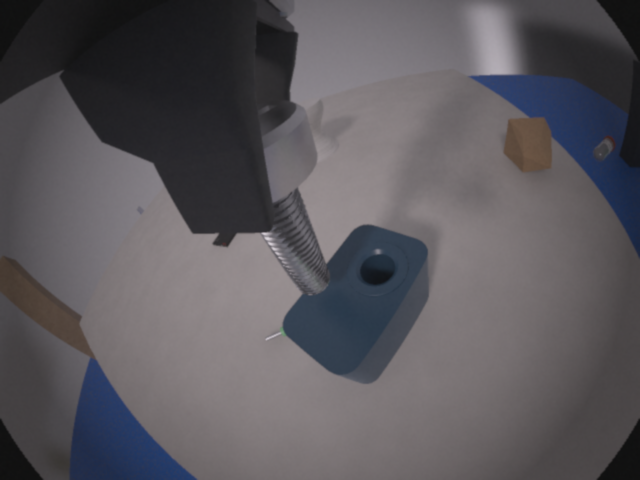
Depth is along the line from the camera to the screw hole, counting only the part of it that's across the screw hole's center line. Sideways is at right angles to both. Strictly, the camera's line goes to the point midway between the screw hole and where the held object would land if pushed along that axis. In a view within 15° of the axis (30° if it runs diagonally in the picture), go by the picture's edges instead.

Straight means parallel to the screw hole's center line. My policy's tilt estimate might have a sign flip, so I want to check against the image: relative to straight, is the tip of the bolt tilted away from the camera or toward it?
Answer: The tip is tilted away from the camera.
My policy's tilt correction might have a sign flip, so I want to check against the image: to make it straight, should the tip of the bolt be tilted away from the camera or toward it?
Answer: The tip should be tilted toward the camera.
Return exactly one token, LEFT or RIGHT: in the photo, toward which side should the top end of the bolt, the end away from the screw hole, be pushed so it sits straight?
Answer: LEFT
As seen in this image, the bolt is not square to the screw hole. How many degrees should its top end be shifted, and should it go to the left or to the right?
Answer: 8.2 degrees, to the left
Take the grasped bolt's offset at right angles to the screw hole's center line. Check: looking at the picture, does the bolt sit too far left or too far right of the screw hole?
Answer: Too far left
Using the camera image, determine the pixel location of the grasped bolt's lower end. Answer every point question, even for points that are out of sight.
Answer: [312, 279]
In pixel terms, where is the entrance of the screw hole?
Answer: [376, 266]
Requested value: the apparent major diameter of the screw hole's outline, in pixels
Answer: 37 px
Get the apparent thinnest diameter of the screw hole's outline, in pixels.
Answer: 30 px
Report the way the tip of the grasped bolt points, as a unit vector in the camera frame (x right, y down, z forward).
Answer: [0.21, 0.60, 0.77]
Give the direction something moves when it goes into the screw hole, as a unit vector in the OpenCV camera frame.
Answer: [0.39, 0.62, 0.68]
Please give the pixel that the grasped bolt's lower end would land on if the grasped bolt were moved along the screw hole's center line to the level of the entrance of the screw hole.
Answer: [322, 291]
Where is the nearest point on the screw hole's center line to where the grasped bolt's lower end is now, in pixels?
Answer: [371, 253]
